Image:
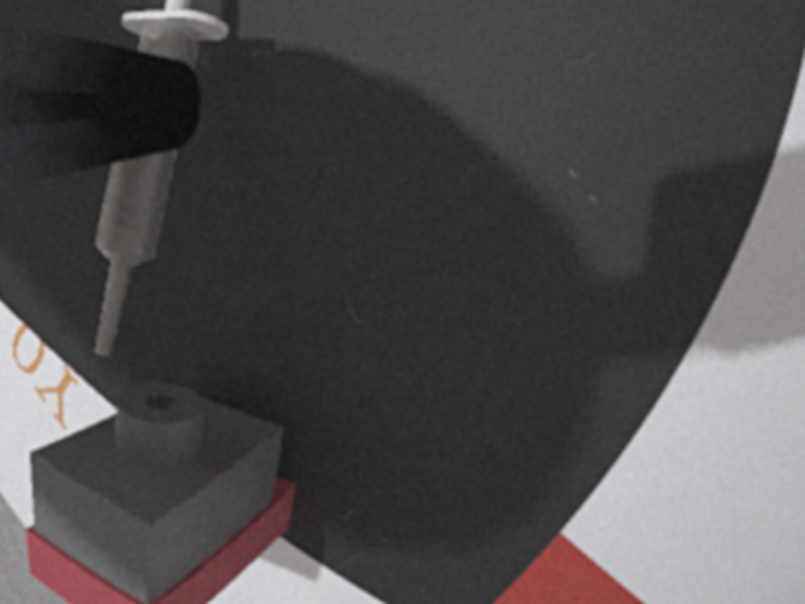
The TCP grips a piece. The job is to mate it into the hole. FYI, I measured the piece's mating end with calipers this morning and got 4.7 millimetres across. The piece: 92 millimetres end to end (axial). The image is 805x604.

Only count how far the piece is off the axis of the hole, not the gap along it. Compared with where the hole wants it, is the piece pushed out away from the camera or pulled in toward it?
Pushed out
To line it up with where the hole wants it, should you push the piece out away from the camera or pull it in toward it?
Pull in
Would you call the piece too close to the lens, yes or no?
No
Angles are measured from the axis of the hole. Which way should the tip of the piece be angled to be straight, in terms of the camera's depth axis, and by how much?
Away from the camera, 10°
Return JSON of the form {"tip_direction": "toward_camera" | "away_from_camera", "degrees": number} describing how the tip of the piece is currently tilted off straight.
{"tip_direction": "toward_camera", "degrees": 10}
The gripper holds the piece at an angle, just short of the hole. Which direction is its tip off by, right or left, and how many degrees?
Left, 9 degrees
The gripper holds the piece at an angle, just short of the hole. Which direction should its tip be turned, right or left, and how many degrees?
Right, 9 degrees
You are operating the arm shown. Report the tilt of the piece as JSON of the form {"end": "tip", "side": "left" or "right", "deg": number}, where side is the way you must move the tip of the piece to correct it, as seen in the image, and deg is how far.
{"end": "tip", "side": "right", "deg": 9}
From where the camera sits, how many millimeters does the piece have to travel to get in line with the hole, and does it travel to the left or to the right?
12.8 mm, to the right
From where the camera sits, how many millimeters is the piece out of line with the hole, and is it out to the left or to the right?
12.8 mm, to the left
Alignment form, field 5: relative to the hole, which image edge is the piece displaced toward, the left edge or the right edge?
Left edge
